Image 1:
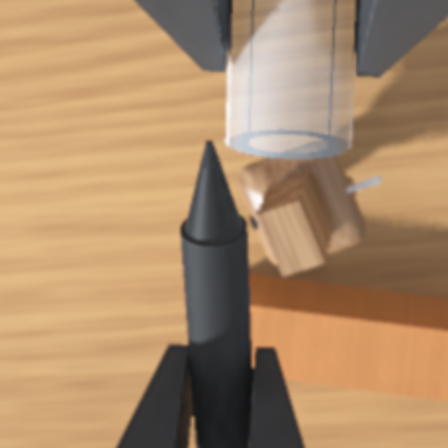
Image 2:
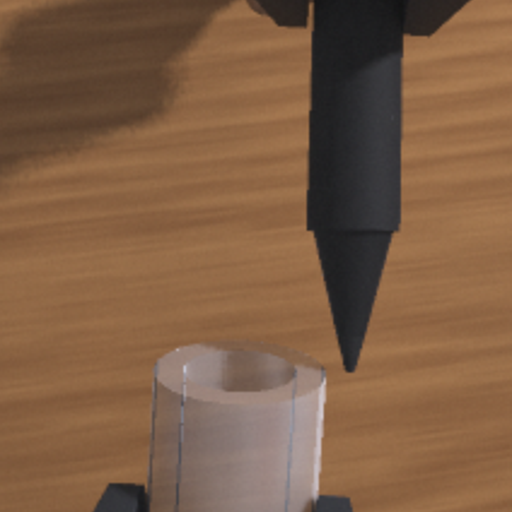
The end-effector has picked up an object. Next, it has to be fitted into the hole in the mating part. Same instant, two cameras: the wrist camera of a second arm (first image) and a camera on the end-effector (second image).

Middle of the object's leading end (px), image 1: [209, 141]
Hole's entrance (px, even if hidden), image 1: [288, 143]
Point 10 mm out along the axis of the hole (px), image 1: [286, 211]
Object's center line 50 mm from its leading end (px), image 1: [223, 407]
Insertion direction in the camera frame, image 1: [0.04, -0.99, -0.14]
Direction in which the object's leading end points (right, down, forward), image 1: [-0.01, -0.91, -0.41]
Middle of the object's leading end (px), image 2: [350, 371]
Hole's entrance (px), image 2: [240, 370]
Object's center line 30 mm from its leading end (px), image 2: [356, 88]
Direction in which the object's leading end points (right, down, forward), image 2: [-0.02, 0.98, -0.20]
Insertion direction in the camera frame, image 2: [-0.07, 0.99, 0.08]
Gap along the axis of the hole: 0.03 cm
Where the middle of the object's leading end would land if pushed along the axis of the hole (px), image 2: [349, 374]
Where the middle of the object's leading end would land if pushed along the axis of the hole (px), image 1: [209, 139]

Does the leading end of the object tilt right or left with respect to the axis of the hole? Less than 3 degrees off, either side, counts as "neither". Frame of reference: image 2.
neither

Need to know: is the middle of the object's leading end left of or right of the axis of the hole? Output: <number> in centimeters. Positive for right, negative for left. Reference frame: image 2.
1.14

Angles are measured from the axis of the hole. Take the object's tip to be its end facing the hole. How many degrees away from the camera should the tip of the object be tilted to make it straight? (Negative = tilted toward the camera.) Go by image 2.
16°

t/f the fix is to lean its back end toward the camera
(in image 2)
true
